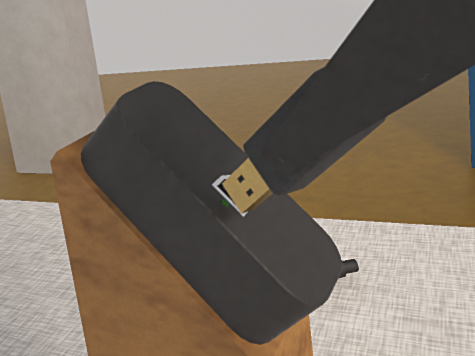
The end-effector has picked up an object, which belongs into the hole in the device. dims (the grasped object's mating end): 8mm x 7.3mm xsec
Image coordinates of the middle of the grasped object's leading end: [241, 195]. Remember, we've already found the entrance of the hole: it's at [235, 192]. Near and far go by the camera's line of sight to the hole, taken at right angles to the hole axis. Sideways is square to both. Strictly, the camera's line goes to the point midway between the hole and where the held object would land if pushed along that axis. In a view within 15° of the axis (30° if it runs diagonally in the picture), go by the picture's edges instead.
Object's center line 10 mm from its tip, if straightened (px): [269, 169]
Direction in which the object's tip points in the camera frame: [-0.41, 0.62, 0.67]
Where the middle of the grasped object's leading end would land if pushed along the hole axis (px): [224, 212]

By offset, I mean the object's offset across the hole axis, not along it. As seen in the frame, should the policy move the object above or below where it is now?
Above

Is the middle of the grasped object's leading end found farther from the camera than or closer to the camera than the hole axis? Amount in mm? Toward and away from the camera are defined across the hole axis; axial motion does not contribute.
Closer, 9 mm

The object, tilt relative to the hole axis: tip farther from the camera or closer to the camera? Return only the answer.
Farther

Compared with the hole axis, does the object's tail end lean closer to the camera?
Yes

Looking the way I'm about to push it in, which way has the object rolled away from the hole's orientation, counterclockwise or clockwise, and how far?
Clockwise, 19°.

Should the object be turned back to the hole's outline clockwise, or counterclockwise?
counterclockwise
